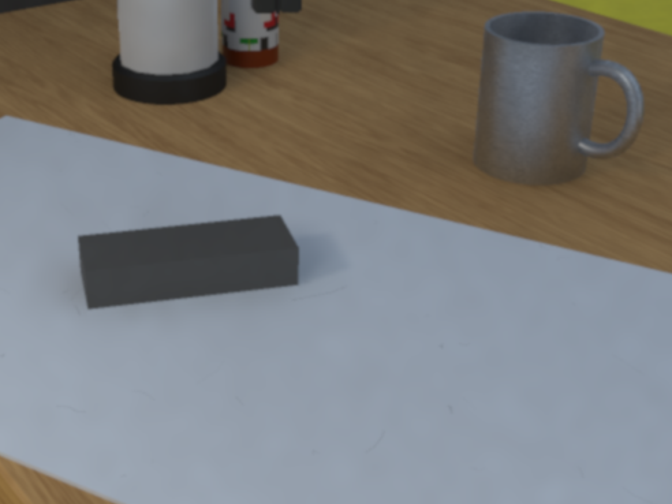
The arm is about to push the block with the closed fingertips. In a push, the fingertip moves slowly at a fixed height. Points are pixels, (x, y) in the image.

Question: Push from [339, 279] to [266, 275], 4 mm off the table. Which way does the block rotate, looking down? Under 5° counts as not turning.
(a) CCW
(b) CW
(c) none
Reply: c

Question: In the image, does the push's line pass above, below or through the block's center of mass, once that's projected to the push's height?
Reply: Through it

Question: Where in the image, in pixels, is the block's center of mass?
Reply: [187, 260]

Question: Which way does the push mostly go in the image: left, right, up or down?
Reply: left
